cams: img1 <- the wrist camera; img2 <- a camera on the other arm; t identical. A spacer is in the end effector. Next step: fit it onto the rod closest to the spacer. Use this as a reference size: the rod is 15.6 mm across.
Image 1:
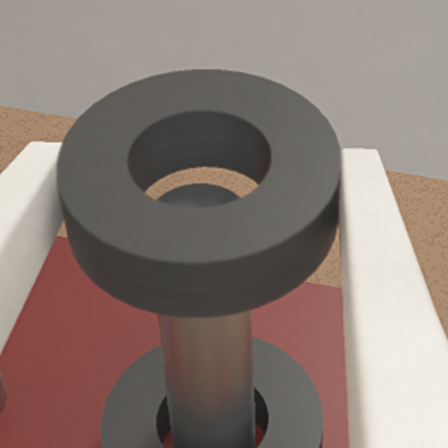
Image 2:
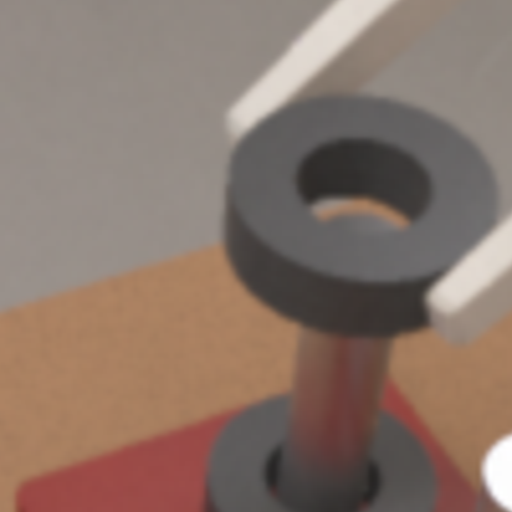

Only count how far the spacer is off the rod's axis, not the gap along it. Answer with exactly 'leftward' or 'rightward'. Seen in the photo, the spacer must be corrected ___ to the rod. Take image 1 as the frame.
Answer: leftward
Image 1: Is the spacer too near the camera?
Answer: No
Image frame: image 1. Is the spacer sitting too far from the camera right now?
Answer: Yes
